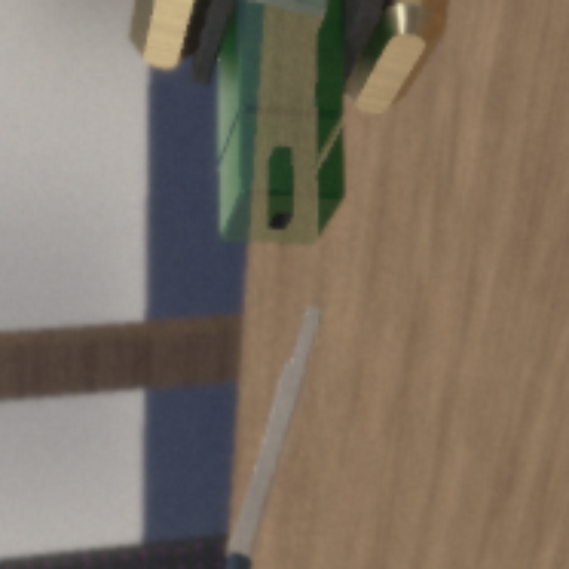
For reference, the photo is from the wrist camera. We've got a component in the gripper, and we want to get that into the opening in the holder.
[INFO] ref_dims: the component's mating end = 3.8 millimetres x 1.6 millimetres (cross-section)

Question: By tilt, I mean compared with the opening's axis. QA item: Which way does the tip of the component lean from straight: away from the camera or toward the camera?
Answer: The tip leans 4° away from the camera.

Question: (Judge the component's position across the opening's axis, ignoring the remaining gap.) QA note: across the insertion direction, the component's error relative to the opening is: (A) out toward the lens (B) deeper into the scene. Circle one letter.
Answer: A

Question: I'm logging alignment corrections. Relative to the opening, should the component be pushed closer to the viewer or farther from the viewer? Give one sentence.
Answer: It should be pushed farther from the viewer.

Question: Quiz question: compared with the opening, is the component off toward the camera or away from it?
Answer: Toward it

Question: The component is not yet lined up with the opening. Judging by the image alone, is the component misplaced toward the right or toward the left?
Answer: Toward the right

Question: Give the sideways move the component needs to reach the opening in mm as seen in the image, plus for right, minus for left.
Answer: -3.6 mm

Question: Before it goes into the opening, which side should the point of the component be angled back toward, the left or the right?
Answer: It should be angled back toward the left.

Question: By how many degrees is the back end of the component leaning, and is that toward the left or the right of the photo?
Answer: 18°, toward the left.

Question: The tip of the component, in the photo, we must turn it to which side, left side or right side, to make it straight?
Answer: left
